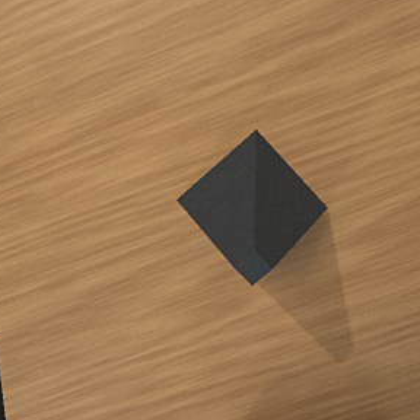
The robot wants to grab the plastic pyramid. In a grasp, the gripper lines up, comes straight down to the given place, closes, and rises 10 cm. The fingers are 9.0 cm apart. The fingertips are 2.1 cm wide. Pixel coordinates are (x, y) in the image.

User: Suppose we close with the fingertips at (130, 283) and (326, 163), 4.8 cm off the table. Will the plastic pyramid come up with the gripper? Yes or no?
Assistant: Yes
